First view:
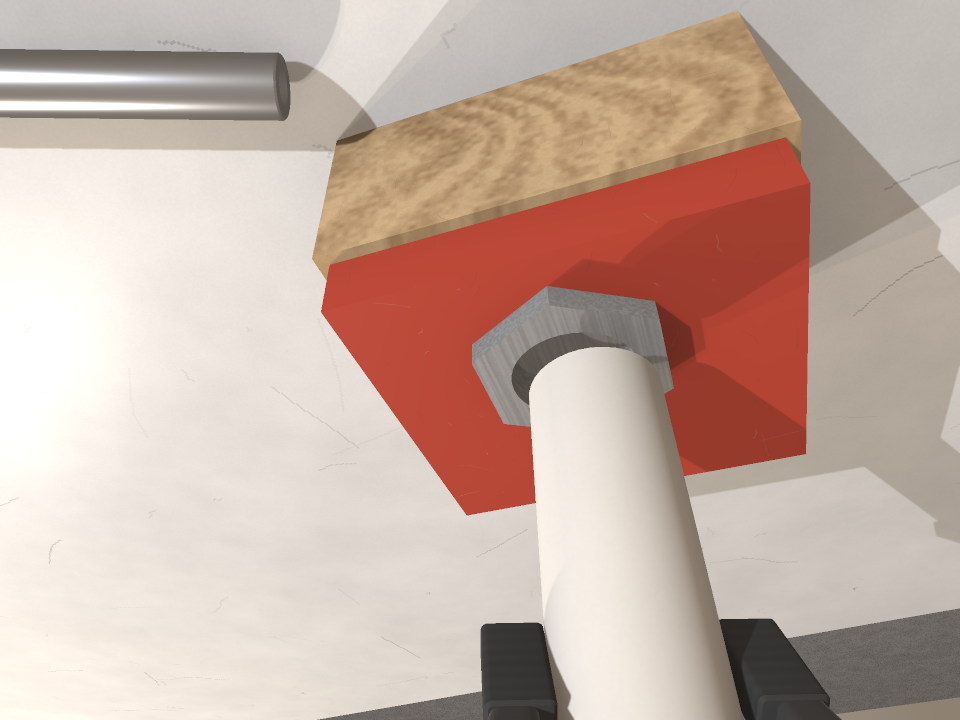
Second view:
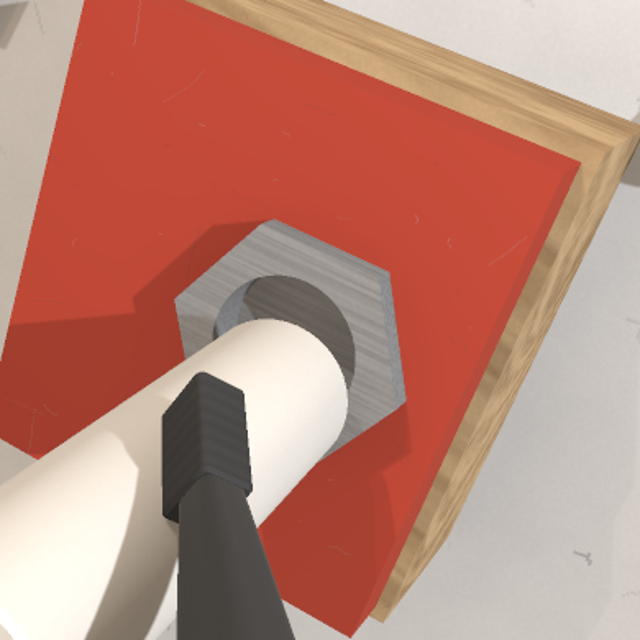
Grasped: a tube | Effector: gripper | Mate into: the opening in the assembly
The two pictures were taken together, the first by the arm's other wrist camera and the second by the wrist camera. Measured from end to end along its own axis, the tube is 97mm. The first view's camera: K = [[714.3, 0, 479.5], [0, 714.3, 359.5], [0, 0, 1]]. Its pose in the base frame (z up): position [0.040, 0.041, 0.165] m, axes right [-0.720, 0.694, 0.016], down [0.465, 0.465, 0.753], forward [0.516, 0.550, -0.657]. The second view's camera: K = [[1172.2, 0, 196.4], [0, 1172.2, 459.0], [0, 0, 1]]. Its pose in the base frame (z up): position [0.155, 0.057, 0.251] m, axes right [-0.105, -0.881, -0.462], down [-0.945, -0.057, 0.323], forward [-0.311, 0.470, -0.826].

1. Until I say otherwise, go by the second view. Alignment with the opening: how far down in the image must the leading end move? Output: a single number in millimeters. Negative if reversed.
-4.9
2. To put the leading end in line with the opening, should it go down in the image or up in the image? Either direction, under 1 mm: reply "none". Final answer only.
up
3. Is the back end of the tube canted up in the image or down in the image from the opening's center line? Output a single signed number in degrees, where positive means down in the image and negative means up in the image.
1
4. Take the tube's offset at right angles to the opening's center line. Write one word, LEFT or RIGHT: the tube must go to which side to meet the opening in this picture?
LEFT
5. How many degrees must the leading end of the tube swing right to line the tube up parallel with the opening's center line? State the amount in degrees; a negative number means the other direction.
3
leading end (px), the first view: x=594, y=393
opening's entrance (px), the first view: x=575, y=376
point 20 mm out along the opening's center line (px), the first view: x=585, y=454
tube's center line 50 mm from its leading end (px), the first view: x=631, y=635
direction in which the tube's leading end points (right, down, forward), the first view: [0.00, -0.71, 0.70]
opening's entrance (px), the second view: x=281, y=352
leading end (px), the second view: x=273, y=394
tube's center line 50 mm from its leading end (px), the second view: x=142, y=508
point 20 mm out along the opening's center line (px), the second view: x=232, y=383
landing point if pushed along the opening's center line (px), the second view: x=292, y=381
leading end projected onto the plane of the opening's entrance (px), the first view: x=589, y=361
